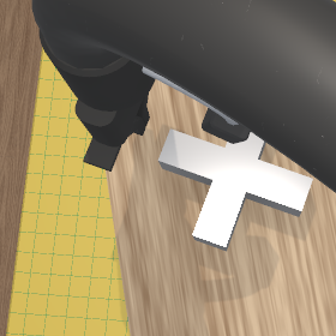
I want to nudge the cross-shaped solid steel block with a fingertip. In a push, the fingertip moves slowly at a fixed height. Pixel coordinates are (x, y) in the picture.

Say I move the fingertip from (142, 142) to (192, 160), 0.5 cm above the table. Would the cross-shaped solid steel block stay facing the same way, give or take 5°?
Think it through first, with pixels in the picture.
In the picture, it goes mostly right.
The center of mass is at (235, 173).
The push's line passes through the center of mass.
Pushing right, through the center of mass, slides it with almost no turn.
Answer: Yes.
